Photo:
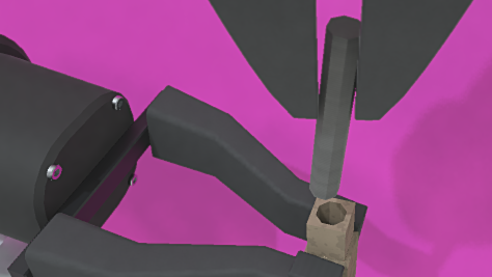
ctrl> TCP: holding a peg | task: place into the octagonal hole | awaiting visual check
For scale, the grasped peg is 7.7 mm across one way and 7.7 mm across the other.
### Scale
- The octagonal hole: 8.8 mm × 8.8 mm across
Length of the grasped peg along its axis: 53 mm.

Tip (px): [324, 188]
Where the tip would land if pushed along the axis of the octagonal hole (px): [324, 230]

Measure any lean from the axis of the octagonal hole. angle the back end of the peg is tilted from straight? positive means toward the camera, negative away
+2°

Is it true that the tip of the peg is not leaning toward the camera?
Yes
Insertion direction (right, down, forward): [-0.05, 0.68, 0.73]
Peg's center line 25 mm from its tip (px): [333, 123]
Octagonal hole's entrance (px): [331, 213]

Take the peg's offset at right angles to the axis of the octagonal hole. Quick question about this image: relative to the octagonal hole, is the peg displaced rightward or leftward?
It's displaced leftward.

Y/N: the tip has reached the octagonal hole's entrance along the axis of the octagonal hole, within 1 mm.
No

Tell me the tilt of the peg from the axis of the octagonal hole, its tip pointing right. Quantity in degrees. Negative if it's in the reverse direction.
-5

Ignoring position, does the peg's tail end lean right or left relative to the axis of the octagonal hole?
Right
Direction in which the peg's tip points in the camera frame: [-0.13, 0.65, 0.75]

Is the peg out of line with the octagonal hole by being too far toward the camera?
Yes
